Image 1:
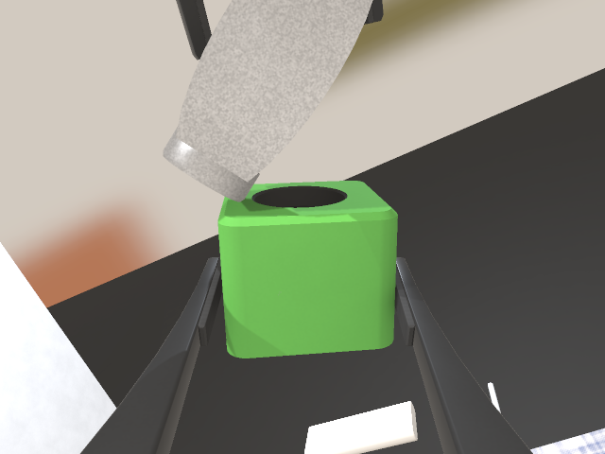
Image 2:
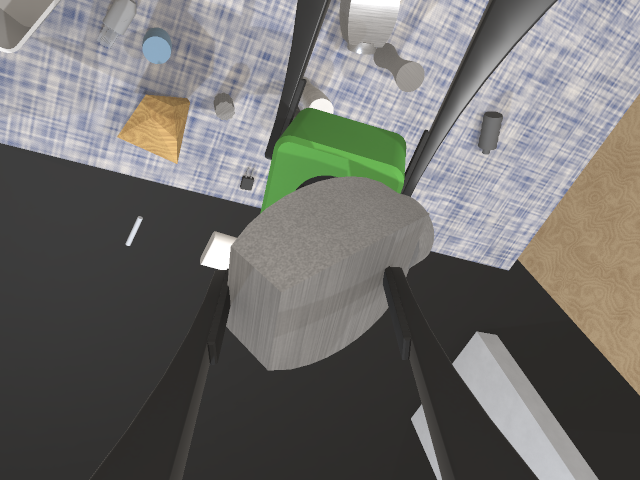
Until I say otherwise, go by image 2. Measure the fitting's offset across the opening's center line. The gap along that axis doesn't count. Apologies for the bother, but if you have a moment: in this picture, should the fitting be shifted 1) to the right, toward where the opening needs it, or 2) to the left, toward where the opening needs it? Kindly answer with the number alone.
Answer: 2

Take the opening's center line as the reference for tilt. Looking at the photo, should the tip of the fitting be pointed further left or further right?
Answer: It should be pointed further left.

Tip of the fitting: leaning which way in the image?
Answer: Right
